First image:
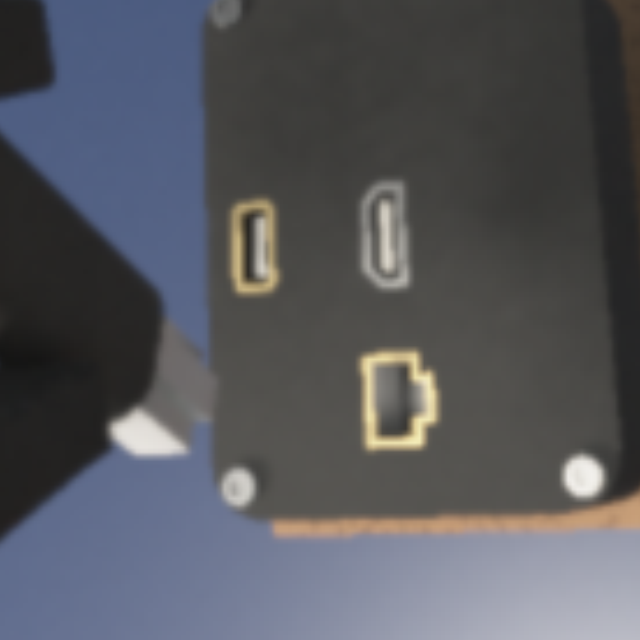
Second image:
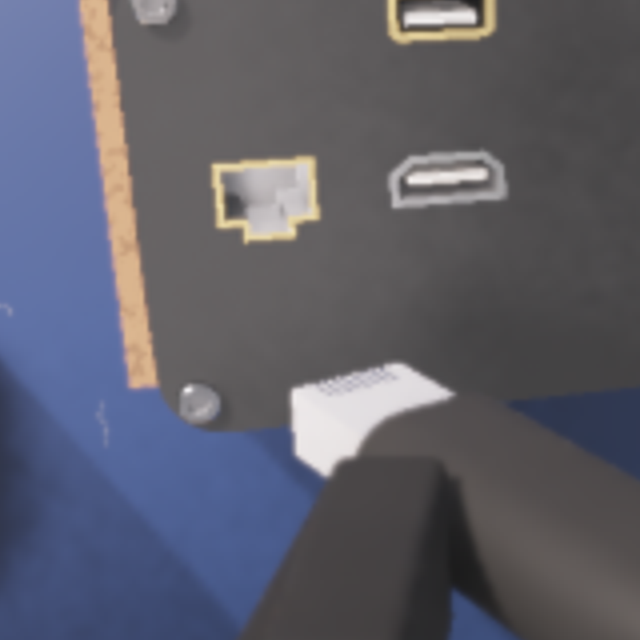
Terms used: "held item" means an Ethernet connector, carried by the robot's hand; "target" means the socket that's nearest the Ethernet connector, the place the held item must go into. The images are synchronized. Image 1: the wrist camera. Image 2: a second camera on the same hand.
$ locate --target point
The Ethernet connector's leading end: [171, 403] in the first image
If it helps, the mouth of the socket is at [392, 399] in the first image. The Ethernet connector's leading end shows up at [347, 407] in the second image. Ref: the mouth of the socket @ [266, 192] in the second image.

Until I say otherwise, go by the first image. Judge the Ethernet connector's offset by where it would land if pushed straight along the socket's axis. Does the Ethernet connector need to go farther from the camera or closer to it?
Farther from the camera, by 1 mm.
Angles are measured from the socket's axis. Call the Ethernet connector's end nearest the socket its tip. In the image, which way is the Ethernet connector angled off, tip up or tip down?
Tip down
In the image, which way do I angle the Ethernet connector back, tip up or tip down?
Tip up
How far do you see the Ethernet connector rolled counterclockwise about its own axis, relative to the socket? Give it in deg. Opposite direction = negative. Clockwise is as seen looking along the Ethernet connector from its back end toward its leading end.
0
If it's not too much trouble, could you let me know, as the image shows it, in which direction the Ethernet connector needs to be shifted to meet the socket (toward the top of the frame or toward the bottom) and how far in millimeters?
Toward the top of the frame, 1 mm
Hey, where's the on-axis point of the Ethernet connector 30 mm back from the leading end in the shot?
[43, 291]
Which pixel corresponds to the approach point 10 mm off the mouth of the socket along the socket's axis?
[371, 399]
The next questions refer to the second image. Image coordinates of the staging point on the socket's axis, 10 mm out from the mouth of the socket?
[274, 211]
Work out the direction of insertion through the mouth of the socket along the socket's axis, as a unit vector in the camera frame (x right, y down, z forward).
[-0.26, -0.42, 0.87]
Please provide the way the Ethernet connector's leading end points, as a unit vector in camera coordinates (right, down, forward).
[-0.58, -0.36, 0.73]
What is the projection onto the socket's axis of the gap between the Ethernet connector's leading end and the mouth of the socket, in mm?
79 mm
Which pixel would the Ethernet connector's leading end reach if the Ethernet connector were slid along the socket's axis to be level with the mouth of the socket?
[257, 201]
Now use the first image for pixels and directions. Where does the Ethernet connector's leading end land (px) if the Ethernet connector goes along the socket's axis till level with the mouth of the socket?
[400, 407]
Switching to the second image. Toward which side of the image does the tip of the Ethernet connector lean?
Left
